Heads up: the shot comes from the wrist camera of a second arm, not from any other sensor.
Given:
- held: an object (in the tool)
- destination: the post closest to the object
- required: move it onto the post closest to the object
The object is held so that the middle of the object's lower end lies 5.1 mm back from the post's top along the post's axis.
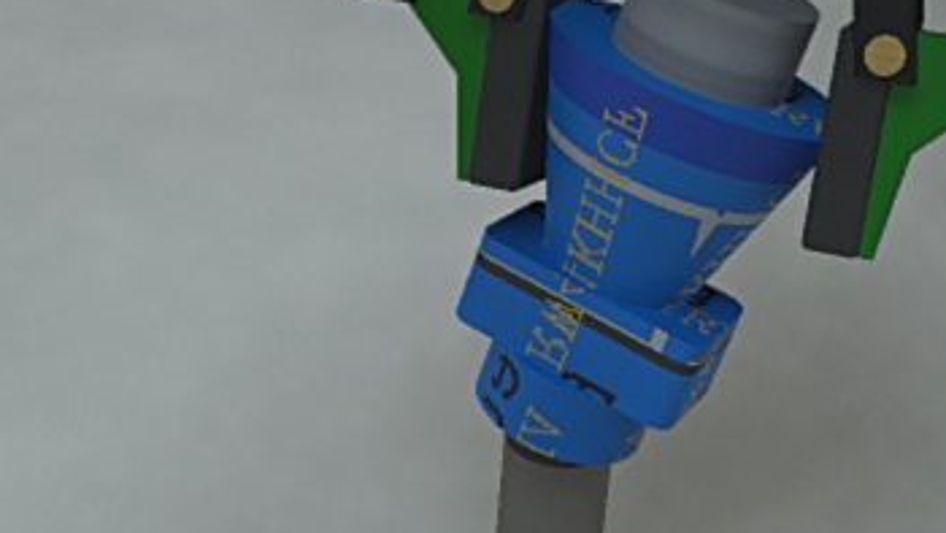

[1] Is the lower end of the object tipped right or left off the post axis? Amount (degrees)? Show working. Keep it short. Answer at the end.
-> Lower end at [557, 412]
50 mm back along its center line: [691, 82]
If it were straight, that would be at [592, 64]
The difference has a component of 101.1 px right
At about 8.16 px/mm, that's 101.1 / 8.16 = 12.4 mm
Its top leans asin(12.4 / 50) = 14° that way, so its lower end points left
Final answer: left, 14 deg
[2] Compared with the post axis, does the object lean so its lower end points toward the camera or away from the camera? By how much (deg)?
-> toward, 2 deg
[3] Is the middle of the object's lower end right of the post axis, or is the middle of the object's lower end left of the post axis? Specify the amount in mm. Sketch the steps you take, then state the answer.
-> Lower end at [557, 412], post at [558, 436]
Gap along the axis ≈ 5.1 mm
Pushed straight on, it lands at [554, 444]
Its miss has a component of 3.5 px left
Scale that way ≈ 7.27 px/mm
Offset = 3.5 / 7.27 = 0.5 mm
Final answer: left, 0.5 mm
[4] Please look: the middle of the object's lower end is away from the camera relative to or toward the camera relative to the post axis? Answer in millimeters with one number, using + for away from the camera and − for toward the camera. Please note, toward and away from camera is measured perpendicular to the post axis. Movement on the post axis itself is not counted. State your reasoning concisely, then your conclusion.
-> Lower end at [557, 412], post at [558, 436]
Gap along the axis ≈ 5.1 mm
Pushed straight on, it lands at [554, 444]
Its miss has a component of 8.4 px toward the camera
Scale that way ≈ 4.0 px/mm
Offset = 8.4 / 4.0 = 2.1 mm
Final answer: -2.1
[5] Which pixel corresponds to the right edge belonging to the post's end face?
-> [613, 442]
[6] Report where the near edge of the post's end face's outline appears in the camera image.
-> [555, 467]
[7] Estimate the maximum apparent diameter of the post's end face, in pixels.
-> 110 px
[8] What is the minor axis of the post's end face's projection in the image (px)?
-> 60 px
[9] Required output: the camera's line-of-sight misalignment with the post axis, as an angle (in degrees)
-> 57 deg
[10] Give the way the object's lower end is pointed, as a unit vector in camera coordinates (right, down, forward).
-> [-0.32, 0.87, 0.39]
